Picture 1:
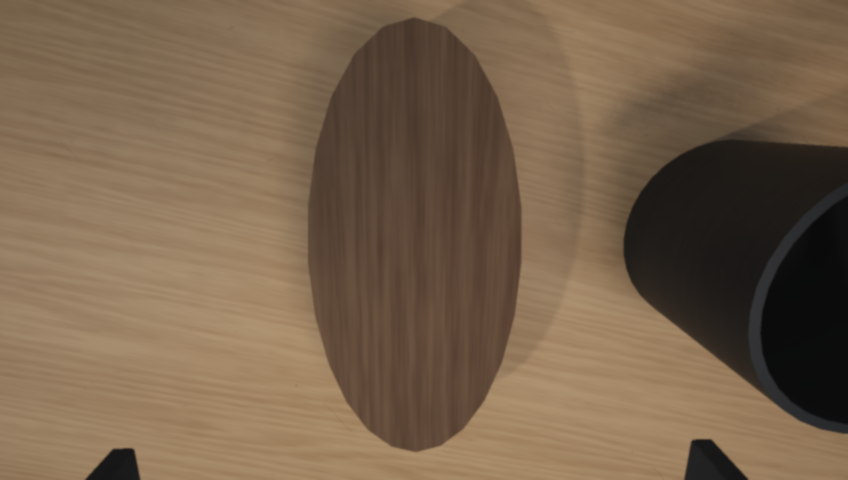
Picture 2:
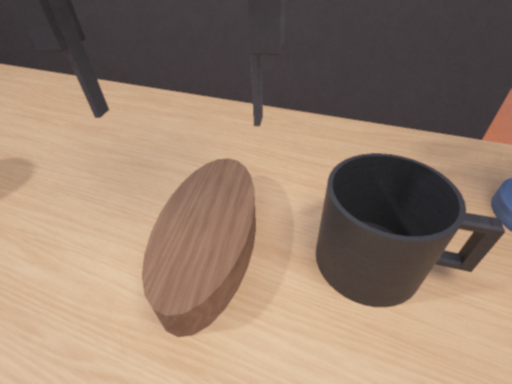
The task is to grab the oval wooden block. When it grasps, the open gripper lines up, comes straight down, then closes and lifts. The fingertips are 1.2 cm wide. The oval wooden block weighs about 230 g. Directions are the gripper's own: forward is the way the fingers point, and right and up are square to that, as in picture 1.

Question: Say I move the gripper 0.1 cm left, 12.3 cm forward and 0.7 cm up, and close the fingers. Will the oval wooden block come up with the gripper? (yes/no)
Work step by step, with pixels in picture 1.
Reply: Open fingertips: (302, 245) and (522, 244)
Their height above the table: 0.9 cm
Way in: clear.
The fingers overlap it by 2.6 cm from their tips.
Width at the pads: 8.1 cm
Once gripped, the pads press on it head-on.
Weight: about 230 g
Center of mass: (415, 250), 0.1 cm horizontally from the middle of where it's gripped
The pads can hold that.
Answer: yes
